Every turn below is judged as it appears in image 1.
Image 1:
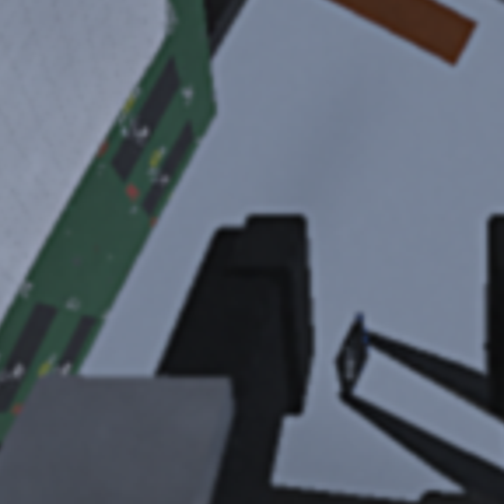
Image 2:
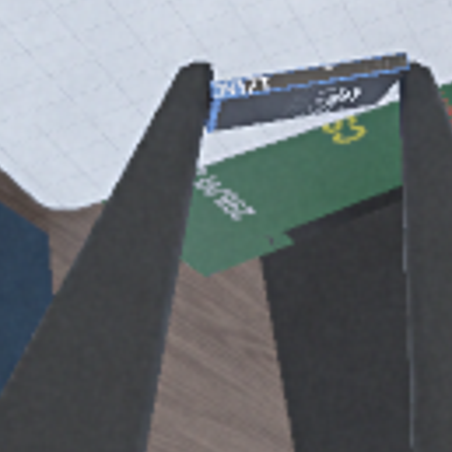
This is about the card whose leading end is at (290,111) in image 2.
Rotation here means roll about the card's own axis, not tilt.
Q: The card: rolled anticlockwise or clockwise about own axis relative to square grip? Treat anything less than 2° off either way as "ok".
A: clockwise
